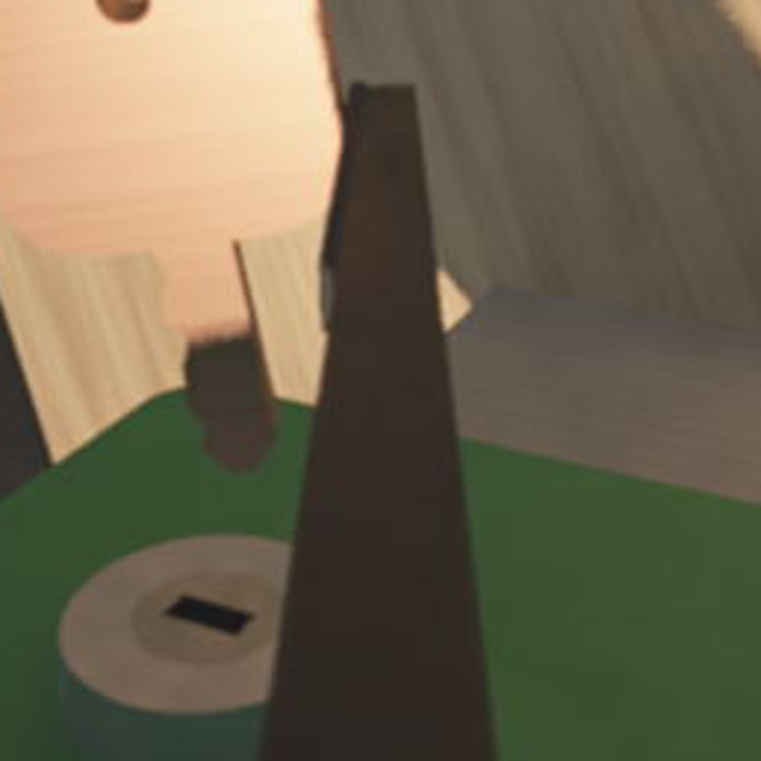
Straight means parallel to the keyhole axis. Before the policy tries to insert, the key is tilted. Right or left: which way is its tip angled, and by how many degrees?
Right, 11 degrees
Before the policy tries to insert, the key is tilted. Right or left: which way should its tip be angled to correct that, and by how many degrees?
Left, 11 degrees
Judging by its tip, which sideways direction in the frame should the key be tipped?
Left
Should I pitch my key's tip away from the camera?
No.
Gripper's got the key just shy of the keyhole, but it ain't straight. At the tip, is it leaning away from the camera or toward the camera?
Away
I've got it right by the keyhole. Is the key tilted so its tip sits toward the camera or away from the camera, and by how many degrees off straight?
Tip away from the camera, 18°
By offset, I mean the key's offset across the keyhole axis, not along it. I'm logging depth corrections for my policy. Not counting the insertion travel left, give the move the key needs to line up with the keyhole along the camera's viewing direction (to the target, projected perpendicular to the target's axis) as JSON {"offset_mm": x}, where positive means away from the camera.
{"offset_mm": -1}
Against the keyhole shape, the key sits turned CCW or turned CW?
CCW
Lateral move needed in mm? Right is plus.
-3 mm
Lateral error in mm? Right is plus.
3 mm
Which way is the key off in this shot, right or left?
It's off to the right.
